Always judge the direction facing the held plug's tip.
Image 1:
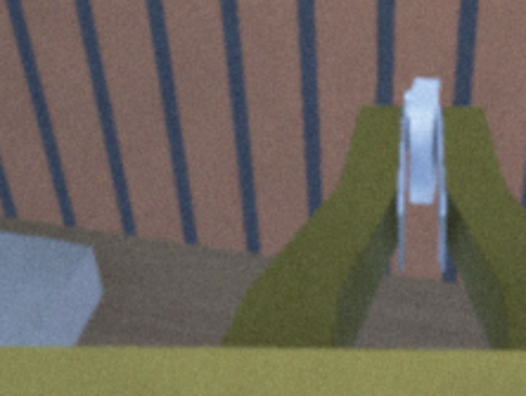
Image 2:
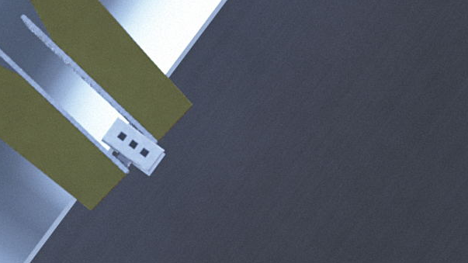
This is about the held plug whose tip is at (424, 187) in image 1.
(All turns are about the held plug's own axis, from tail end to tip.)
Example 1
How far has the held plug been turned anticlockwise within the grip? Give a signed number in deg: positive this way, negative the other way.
7

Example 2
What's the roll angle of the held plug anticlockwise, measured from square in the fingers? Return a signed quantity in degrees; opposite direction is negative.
7
